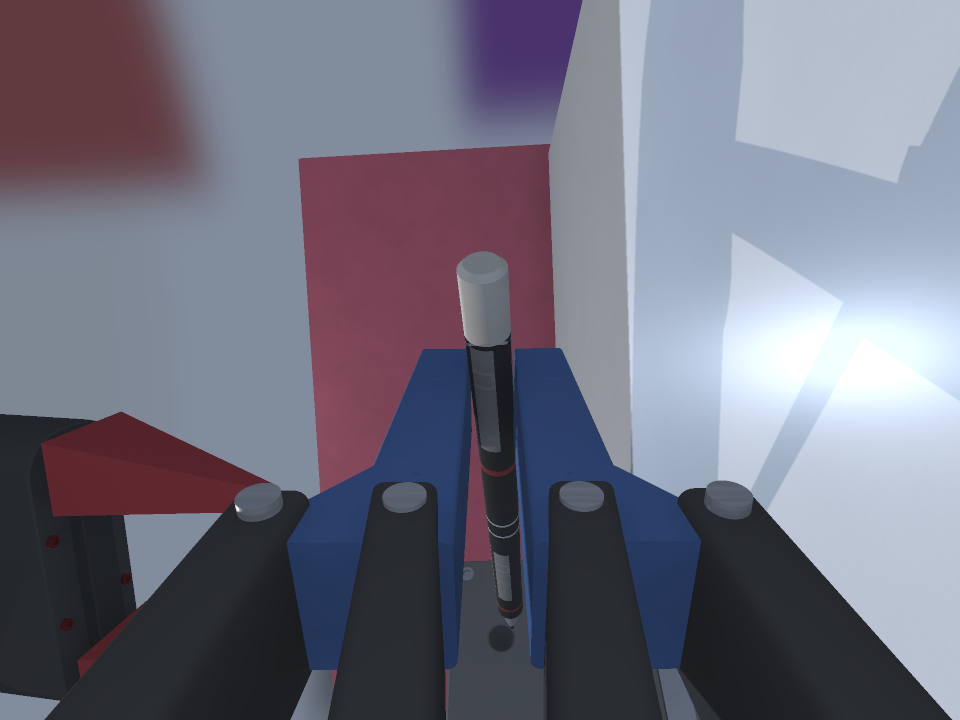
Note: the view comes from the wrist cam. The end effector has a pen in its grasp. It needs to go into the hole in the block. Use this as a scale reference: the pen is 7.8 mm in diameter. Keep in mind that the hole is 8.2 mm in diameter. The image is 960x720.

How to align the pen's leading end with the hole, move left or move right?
left
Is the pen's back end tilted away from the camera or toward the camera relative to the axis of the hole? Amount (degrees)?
toward, 1°
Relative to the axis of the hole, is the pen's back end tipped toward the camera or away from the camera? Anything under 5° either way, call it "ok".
ok
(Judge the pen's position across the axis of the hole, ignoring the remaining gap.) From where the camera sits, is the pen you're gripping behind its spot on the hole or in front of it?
Behind
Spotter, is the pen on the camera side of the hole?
No
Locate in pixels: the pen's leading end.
(512, 627)
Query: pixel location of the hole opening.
(501, 637)
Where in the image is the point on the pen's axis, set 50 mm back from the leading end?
(506, 559)
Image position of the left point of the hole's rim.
(488, 638)
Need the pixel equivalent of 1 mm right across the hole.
3.0
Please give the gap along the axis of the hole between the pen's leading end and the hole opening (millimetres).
1.9 mm
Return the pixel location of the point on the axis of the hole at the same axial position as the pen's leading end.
(500, 635)
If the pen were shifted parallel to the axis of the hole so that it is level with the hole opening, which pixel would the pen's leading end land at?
(512, 630)
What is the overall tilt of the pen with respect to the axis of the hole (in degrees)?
1°
